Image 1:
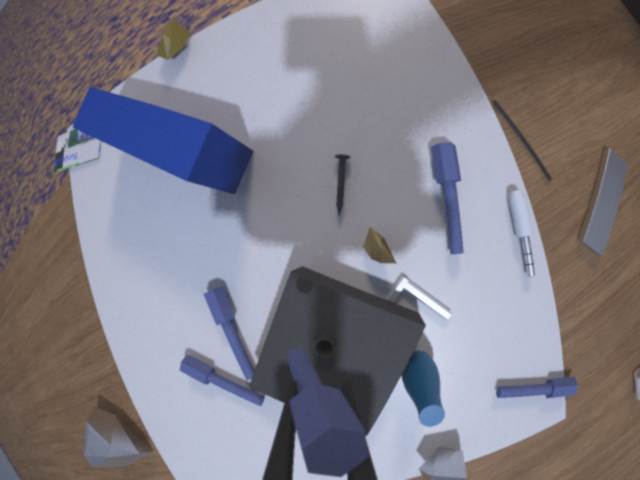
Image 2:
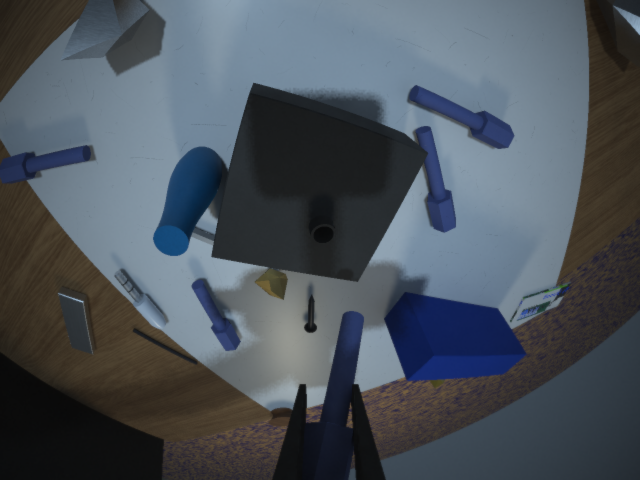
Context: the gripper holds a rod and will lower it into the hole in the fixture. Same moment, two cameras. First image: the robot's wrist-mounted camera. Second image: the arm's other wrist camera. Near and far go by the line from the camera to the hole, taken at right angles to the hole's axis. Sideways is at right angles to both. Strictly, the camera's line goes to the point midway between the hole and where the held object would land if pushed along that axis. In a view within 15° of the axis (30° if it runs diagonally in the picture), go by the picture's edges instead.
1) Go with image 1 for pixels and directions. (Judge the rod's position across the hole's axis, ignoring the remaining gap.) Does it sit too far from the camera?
No.
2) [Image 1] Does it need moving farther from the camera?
Yes.
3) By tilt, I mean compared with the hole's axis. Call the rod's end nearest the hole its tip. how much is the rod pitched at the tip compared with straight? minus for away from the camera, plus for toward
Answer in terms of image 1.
-12°
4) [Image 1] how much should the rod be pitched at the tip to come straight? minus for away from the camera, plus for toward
+12°
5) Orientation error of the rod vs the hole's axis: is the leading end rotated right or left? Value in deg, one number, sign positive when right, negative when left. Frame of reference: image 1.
-17
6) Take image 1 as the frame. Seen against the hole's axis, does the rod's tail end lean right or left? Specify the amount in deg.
17° right
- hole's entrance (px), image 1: (324, 348)
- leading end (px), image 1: (297, 357)
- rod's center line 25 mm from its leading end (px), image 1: (305, 378)
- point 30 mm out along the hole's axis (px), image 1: (315, 368)
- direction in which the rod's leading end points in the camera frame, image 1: [-0.19, 0.04, 0.98]
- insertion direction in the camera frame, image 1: [0.17, -0.02, 0.98]
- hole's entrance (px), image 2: (323, 234)
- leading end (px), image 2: (353, 317)
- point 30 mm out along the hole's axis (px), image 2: (334, 276)
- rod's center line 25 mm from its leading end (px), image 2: (343, 370)
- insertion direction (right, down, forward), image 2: [-0.17, -0.61, 0.78]
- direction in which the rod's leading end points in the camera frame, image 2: [0.19, -0.65, 0.74]
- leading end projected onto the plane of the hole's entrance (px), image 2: (333, 251)
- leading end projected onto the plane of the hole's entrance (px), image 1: (315, 329)
